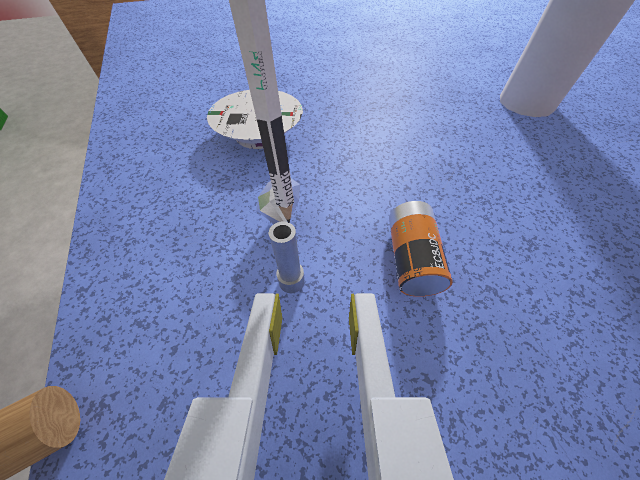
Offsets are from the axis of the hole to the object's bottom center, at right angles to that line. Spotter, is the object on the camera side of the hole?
Yes
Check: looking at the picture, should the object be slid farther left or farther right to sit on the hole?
Farther left
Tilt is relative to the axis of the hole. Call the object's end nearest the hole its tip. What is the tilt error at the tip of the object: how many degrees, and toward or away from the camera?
2.9° away from the camera
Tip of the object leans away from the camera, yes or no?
Yes
